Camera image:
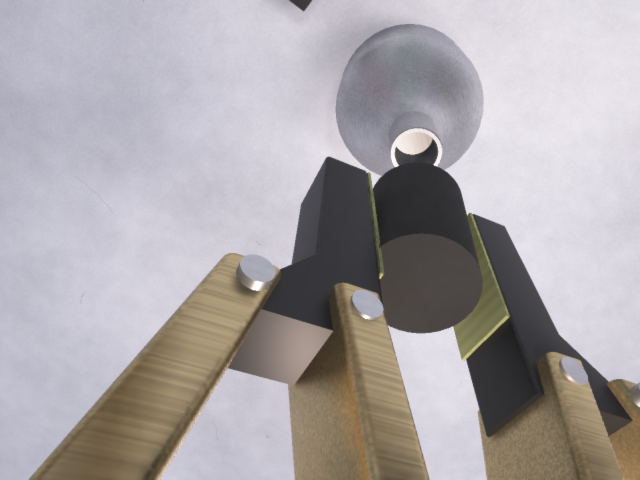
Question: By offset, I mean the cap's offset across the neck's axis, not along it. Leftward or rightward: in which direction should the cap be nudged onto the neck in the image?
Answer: Rightward

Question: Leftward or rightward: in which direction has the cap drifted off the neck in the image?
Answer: Leftward

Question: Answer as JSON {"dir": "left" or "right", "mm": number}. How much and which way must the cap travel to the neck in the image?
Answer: {"dir": "right", "mm": 2}

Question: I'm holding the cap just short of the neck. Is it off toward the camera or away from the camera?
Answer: It's off away from the camera.

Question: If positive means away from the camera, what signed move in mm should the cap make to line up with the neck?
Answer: -2 mm

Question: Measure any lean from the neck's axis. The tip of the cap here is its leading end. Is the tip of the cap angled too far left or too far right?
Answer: Too far right

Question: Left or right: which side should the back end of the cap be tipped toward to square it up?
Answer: Right

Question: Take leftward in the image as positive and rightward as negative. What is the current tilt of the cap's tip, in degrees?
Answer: -2°
